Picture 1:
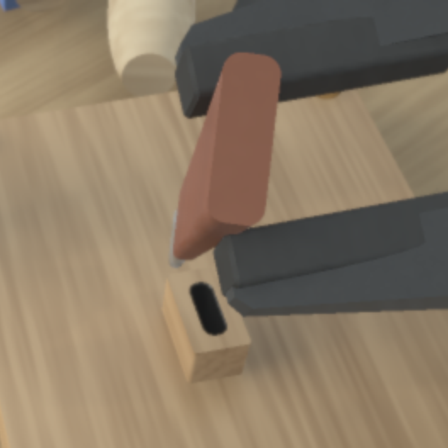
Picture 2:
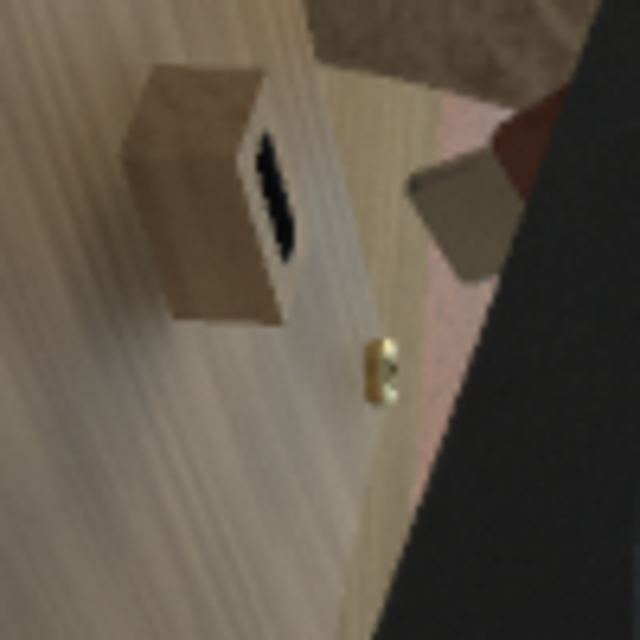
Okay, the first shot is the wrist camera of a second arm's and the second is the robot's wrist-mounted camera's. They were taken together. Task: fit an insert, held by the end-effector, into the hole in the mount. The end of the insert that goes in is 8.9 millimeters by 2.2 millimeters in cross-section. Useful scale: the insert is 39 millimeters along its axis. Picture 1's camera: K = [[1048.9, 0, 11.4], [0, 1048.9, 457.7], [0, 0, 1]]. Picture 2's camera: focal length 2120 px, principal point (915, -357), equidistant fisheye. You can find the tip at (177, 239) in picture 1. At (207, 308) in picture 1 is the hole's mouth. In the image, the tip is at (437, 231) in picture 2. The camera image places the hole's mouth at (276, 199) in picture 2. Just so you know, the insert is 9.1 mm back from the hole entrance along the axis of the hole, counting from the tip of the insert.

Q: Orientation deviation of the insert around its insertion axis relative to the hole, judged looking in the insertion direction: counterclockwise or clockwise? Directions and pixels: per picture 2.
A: clockwise
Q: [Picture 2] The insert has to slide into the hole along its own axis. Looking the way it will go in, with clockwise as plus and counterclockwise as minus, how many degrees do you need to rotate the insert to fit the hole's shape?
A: -19°
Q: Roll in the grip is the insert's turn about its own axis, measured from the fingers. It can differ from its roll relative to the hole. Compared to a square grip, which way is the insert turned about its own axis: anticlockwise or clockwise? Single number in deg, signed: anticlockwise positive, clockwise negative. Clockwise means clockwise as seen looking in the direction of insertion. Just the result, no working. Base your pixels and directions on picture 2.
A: -19
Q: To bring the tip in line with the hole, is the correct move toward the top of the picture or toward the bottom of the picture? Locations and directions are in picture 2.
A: up
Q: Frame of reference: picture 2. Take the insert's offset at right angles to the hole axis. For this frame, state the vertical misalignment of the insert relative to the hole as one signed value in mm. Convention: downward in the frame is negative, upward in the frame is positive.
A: -1.8 mm
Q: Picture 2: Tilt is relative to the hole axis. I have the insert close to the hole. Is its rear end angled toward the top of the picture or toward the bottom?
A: Top
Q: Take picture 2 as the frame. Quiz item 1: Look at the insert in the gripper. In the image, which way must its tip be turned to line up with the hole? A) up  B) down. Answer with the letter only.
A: A
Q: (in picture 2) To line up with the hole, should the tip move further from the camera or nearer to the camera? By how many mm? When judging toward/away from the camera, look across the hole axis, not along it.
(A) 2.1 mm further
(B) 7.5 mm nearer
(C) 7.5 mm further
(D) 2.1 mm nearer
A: B
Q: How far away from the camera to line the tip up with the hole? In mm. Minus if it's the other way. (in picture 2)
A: -7.5
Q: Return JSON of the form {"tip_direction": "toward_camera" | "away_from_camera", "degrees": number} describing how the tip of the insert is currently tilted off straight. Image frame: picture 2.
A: {"tip_direction": "away_from_camera", "degrees": 18}
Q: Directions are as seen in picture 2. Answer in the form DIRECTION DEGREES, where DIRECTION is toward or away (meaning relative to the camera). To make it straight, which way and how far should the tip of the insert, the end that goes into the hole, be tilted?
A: toward 18
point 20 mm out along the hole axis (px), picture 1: (227, 215)
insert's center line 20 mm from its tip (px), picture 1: (207, 194)
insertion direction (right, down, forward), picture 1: [0.03, 0.51, 0.86]
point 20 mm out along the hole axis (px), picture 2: (580, 207)
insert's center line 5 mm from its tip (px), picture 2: (499, 209)
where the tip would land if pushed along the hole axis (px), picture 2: (307, 227)
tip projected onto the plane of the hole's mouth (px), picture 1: (171, 280)
